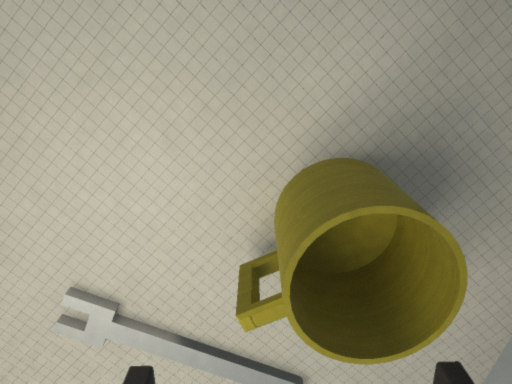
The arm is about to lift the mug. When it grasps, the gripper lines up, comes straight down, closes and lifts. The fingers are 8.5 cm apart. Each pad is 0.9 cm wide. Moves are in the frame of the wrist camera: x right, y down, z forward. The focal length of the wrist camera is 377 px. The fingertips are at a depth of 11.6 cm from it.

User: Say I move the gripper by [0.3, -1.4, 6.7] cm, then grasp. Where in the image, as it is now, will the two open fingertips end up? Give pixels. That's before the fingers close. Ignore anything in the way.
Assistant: [198, 282] and [373, 279]

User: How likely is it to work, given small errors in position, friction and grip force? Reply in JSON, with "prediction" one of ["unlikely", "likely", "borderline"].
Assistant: {"prediction": "borderline"}

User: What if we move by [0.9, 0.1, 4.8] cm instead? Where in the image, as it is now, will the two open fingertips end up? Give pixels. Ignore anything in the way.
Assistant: [205, 327] and [401, 324]
